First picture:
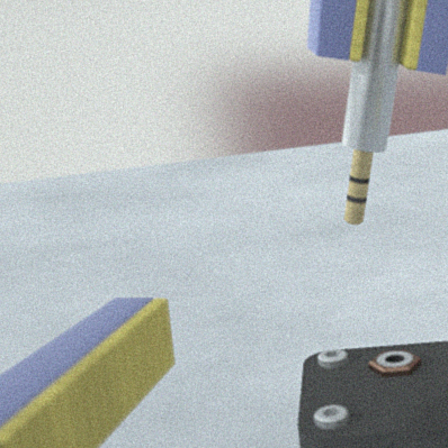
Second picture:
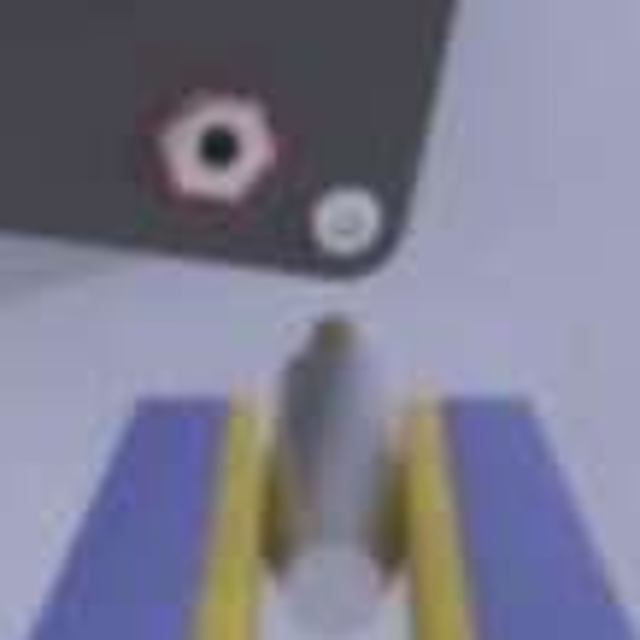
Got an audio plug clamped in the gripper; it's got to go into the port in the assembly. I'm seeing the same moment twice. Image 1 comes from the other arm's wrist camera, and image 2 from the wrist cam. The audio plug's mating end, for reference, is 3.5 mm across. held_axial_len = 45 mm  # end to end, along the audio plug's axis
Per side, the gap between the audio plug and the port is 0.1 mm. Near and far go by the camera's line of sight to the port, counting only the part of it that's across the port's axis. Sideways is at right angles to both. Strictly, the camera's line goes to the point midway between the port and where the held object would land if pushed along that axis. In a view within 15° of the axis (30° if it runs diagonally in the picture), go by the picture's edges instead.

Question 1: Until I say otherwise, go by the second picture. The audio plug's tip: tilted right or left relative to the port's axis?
right
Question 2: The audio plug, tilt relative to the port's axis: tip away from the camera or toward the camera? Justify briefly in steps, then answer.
Tip at (334, 337)
30 mm back along its center line: (334, 486)
If it were straight, that would be at (440, 518)
The difference has a component of 75.8 px toward the camera
At about 16.02 px/mm, that's 75.8 / 16.02 = 4.7 mm
Its tail end leans asin(4.7 / 30) = 9° that way, so its tip points away from the camera
Answer: away
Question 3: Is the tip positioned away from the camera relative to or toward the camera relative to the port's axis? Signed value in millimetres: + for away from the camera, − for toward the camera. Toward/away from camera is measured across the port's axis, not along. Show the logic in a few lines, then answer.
The second picture: tip at (334, 337), port at (218, 147)
The first picture: tip at (353, 222), port at (394, 358)
Let g be the gap along the axis, d the offset away from the second picture's camera, and s the offset to the right in the second picture
s ≈ 0.3 mm
In the second picture it looks 15.1 mm out along the axis: 0.29 g + 0.96 d = 15.1
In the first picture it looks 24.7 mm out along the axis: 0.91 g + 0.31 d - 0.28 s = 24.7
Solving: g = 24.4 mm, d = 8.4 mm
Answer: 8.4
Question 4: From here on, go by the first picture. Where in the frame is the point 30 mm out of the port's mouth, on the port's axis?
(384, 199)
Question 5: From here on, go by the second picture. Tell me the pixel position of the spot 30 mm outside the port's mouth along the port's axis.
(287, 265)
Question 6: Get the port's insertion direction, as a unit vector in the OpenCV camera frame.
[-0.20, -0.37, 0.91]
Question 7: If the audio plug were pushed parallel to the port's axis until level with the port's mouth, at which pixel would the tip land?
(273, 232)
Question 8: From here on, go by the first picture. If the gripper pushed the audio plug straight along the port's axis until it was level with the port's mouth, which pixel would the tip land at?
(363, 347)
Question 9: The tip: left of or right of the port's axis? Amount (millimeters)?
left, 5.7 mm
